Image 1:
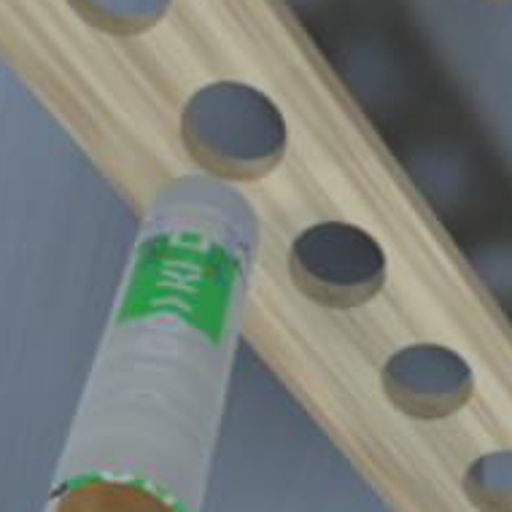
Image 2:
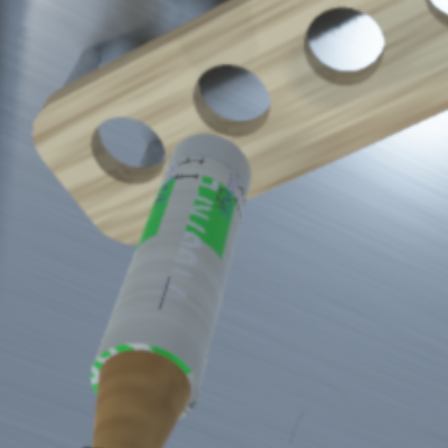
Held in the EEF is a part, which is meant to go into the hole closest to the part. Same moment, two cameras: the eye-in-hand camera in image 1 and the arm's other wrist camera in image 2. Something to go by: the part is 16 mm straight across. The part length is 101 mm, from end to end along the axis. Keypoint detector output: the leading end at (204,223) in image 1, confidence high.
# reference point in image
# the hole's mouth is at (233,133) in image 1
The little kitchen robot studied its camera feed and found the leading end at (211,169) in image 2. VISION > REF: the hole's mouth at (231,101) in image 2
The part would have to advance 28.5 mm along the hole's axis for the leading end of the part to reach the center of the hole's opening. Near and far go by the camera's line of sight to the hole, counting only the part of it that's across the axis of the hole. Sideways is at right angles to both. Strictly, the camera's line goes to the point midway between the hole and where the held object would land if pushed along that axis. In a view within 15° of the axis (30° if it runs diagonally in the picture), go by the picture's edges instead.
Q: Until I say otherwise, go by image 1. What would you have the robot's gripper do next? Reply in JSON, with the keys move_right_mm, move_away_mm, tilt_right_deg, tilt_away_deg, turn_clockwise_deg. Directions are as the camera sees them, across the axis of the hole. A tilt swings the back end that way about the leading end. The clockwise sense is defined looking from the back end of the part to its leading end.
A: {"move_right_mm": 0.2, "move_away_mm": 0.1, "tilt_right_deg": -1, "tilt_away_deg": 0, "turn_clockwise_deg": 0}
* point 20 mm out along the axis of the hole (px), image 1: (214,195)
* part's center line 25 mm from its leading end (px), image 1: (176,321)
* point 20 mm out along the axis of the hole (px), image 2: (218,146)
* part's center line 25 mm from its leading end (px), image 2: (190,238)
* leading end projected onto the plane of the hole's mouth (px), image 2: (231,102)
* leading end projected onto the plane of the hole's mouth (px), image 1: (232,132)
